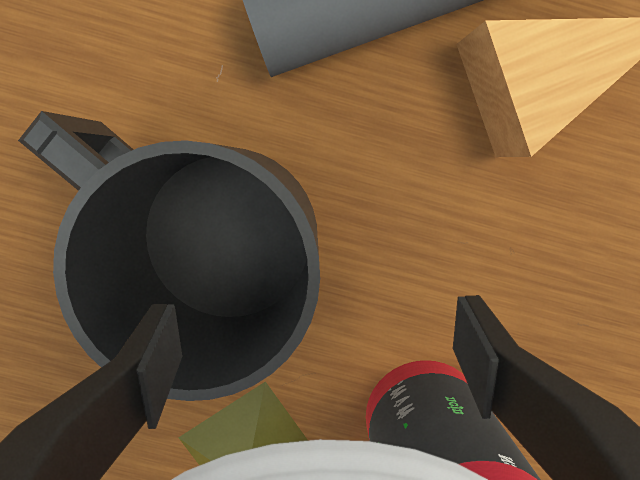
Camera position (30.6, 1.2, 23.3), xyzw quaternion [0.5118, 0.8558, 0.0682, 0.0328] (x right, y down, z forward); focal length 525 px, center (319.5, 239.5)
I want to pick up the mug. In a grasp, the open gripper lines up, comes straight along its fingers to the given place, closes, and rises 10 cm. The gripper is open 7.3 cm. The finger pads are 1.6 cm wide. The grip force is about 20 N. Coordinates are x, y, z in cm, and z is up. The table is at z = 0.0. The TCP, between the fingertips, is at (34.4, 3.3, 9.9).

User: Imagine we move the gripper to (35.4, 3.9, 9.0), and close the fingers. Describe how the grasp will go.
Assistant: The fingers miss it, and close on air.
